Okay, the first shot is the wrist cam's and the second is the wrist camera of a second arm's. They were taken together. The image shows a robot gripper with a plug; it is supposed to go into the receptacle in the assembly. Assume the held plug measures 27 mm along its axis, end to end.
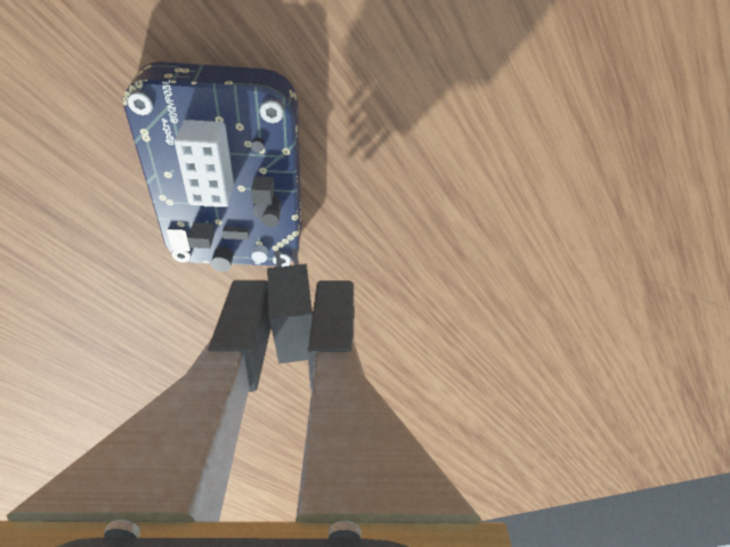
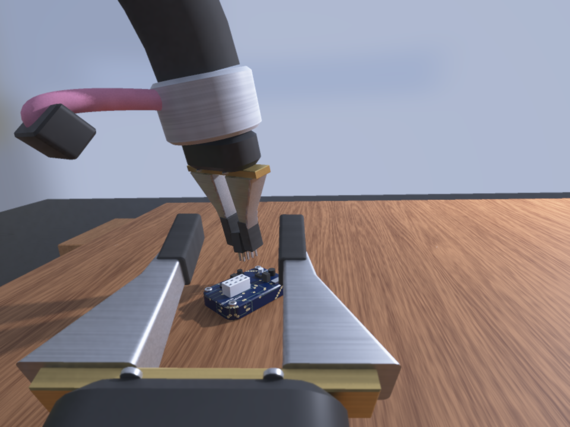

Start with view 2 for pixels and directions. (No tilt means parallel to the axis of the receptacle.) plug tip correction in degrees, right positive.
-6
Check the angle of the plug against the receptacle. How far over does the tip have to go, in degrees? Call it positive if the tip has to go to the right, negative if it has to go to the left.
-6°
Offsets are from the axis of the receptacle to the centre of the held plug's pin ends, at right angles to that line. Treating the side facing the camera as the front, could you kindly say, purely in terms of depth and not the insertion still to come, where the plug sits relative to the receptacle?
Behind it
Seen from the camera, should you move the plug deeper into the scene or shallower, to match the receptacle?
Shallower
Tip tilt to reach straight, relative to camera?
7° away from the camera.
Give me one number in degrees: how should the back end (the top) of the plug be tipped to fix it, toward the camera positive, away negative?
+7°
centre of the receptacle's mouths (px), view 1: [202, 175]
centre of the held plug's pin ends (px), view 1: [288, 268]
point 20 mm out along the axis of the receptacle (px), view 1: [183, 226]
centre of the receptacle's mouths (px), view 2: [235, 280]
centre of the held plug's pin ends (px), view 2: [248, 258]
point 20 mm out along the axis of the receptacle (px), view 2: [233, 257]
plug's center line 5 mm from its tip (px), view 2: [247, 253]
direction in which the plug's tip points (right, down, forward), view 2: [0.16, 0.98, 0.14]
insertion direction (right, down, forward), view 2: [0.04, 0.97, 0.26]
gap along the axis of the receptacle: 2.6 mm
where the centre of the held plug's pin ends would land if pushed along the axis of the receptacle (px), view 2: [248, 260]
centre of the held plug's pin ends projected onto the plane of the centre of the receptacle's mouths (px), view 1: [289, 263]
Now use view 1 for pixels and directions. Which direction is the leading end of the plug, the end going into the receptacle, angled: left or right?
left
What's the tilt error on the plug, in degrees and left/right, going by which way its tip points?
9° left
